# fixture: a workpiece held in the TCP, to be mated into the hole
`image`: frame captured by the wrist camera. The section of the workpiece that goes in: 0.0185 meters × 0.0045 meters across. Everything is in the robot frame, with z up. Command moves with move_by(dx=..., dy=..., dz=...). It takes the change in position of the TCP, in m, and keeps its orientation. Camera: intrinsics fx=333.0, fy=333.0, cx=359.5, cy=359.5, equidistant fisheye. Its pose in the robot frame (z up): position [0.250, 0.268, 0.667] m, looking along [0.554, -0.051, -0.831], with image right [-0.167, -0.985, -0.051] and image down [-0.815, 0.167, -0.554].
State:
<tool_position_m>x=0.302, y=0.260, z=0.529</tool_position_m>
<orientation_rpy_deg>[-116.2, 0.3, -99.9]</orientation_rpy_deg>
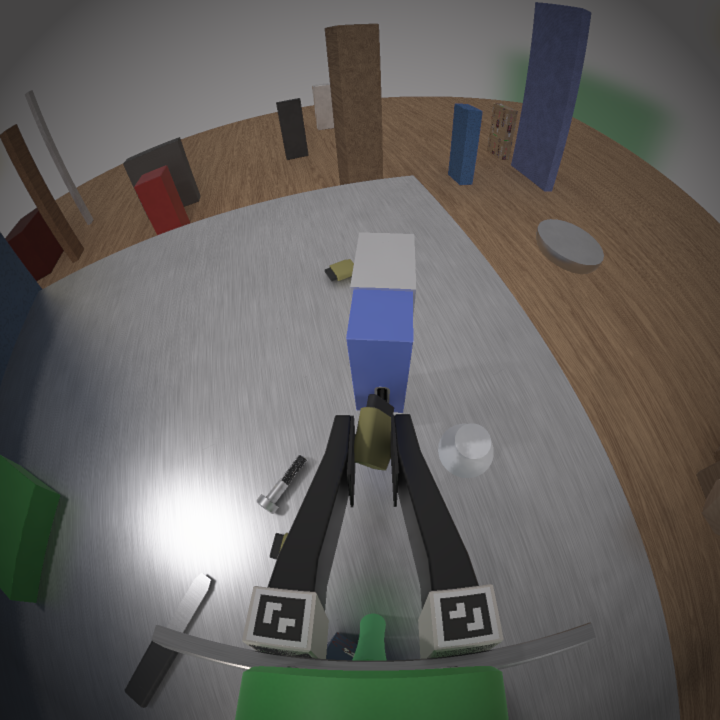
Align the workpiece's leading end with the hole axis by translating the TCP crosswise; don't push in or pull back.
move_by(dx=0.000, dy=0.000, dz=0.000)
